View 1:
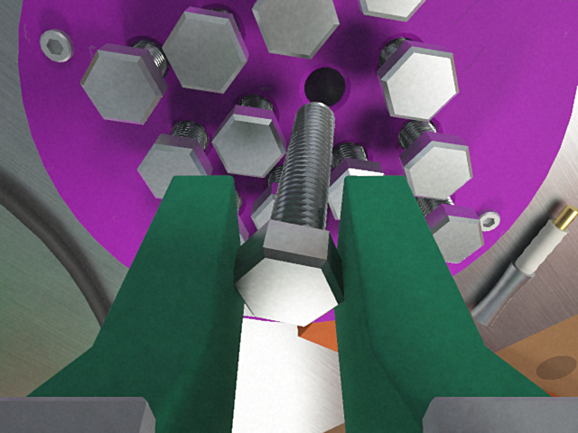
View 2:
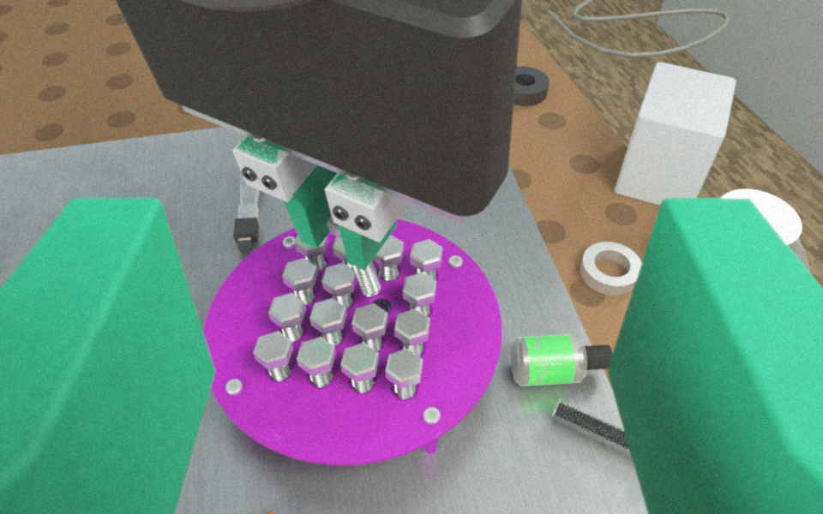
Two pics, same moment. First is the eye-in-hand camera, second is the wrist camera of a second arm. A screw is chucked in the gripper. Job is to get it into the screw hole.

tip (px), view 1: (315, 119)
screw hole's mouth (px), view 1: (325, 89)
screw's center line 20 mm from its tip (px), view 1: (305, 178)
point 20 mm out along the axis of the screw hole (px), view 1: (332, 125)
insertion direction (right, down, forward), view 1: [0.00, -0.57, 0.82]
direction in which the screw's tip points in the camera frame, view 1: [0.12, -0.64, 0.76]
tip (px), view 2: (371, 288)
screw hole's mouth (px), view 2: (380, 305)
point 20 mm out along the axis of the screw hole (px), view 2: (378, 275)
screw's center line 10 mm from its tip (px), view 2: (365, 273)
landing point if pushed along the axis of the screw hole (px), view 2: (372, 306)
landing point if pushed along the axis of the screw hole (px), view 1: (312, 98)

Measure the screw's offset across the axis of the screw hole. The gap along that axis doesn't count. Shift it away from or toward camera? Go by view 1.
Toward

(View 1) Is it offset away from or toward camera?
Away

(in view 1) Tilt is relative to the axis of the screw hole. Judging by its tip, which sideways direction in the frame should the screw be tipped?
Left

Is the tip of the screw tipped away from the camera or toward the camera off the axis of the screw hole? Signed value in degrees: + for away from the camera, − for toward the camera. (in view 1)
-4

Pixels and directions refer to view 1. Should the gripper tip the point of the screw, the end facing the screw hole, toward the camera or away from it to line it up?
Away from it

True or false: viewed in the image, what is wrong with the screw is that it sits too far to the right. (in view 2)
False

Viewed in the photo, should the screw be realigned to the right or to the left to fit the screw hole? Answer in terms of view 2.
Right
